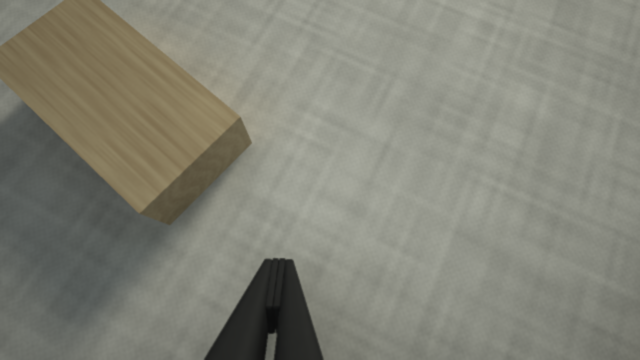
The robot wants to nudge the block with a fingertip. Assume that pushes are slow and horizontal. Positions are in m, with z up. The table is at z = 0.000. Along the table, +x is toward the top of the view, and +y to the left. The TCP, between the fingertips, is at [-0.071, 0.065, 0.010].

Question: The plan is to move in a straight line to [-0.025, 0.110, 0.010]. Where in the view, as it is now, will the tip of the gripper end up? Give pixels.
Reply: [153, 130]

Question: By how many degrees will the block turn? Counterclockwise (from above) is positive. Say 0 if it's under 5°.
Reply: 0

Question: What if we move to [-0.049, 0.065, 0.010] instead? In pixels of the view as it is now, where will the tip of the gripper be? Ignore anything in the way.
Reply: [282, 199]
